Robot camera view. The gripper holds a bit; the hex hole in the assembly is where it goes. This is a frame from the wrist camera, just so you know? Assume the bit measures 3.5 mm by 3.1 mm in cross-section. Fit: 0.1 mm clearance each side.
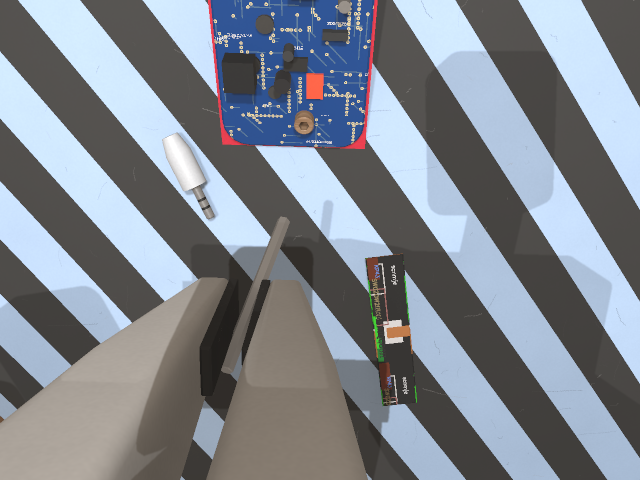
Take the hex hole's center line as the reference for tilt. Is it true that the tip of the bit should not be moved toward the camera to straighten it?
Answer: Yes
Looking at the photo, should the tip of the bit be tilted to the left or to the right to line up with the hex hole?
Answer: To the left.
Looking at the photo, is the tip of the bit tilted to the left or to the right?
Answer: To the right.
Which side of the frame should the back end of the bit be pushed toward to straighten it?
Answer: Right
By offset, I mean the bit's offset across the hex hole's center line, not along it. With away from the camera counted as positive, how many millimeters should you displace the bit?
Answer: 3.8 mm
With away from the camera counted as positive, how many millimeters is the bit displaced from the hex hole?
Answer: -3.8 mm
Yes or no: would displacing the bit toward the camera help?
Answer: No
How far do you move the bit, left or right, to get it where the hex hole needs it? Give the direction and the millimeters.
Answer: 3.3 mm right
